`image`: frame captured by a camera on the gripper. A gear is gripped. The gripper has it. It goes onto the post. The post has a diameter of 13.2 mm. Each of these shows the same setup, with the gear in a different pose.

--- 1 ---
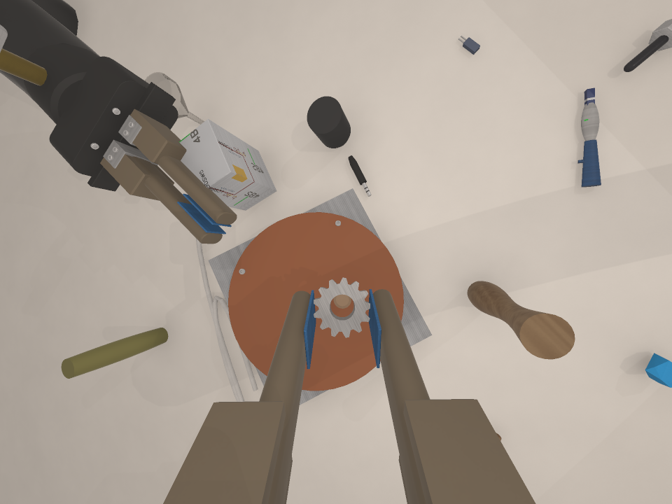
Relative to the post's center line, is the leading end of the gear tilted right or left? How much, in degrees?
0°

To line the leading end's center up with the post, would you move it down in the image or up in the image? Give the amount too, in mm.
Up, 2 mm

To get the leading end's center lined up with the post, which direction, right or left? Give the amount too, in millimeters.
0 mm
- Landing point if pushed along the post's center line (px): [342, 301]
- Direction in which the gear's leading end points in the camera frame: [0.02, 0.12, 0.99]

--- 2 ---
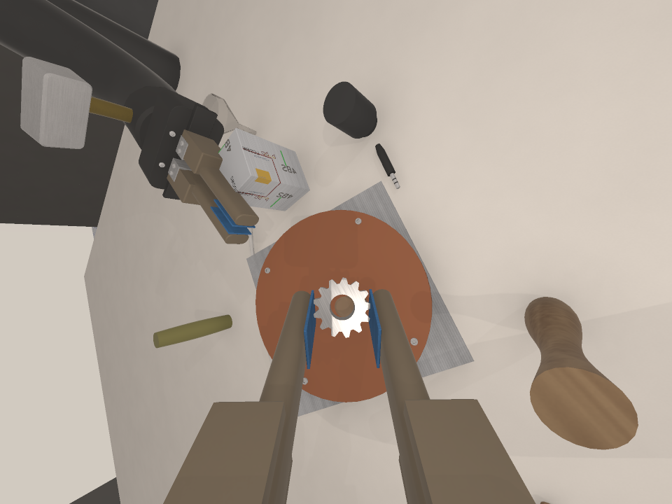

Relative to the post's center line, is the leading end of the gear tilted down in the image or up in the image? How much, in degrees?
Up, 5°

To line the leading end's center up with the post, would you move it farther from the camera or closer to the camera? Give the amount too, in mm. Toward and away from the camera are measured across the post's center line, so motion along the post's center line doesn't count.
Farther, 3 mm

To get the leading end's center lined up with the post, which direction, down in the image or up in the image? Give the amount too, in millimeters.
Down, 1 mm
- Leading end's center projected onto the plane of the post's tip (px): [346, 304]
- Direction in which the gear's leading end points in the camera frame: [0.02, 0.12, 0.99]
